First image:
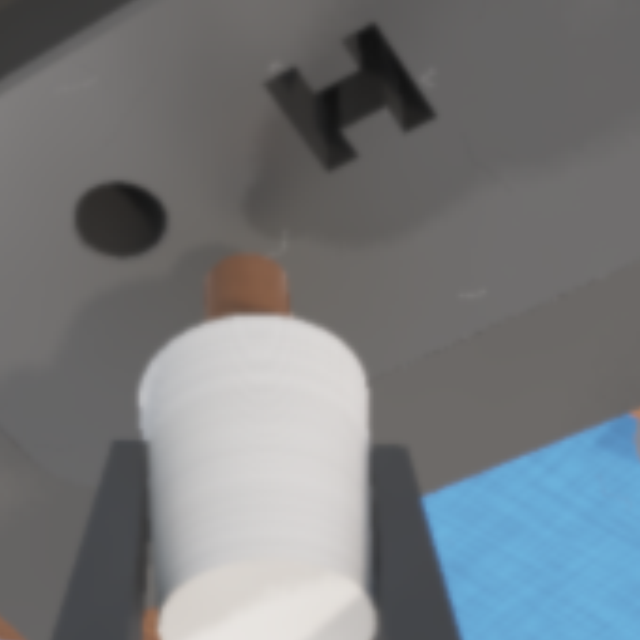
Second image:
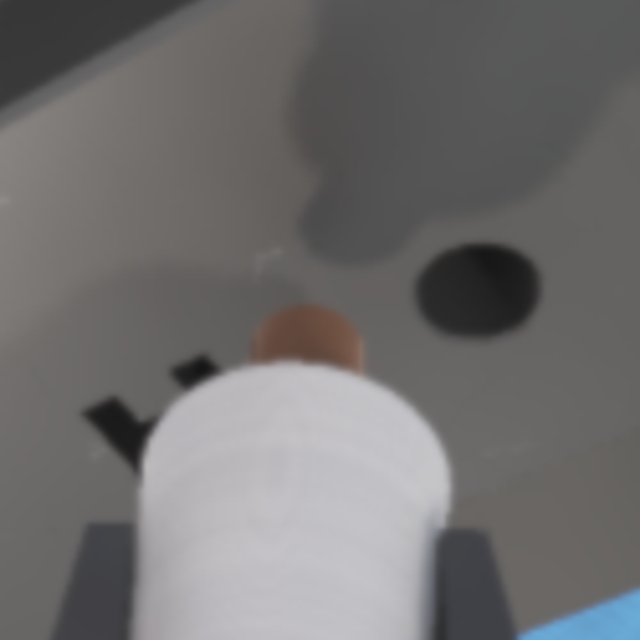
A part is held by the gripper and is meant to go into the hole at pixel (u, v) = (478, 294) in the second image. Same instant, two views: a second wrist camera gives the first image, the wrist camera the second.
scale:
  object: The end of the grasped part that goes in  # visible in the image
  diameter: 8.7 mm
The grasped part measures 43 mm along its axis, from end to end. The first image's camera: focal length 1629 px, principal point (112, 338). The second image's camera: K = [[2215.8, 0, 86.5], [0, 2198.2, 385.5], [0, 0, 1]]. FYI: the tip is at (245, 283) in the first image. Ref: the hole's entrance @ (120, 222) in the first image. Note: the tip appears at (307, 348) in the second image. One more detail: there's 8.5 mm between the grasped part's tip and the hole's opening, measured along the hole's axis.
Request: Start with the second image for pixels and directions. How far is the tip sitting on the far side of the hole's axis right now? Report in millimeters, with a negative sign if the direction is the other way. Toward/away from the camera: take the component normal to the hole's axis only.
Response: -2
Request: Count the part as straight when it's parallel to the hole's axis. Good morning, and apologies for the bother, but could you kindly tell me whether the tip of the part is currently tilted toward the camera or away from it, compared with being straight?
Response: Away
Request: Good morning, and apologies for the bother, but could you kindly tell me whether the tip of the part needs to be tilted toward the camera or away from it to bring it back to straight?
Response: Toward
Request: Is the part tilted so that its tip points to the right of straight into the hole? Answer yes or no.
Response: yes
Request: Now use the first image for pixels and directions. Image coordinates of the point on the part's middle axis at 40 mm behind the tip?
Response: (264, 596)
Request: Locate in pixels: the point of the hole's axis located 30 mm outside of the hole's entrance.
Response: (96, 410)
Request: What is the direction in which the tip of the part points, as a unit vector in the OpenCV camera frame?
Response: [0.02, -0.69, 0.72]
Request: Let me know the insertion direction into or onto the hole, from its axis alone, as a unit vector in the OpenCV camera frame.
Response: [0.08, -0.64, 0.77]
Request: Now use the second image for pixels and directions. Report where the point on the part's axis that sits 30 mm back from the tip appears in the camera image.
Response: (282, 615)
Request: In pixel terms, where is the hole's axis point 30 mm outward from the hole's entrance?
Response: (503, 566)
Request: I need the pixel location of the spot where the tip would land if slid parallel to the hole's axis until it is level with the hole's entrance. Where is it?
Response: (308, 279)
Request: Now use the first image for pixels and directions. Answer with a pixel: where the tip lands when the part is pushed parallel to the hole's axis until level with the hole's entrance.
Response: (246, 234)
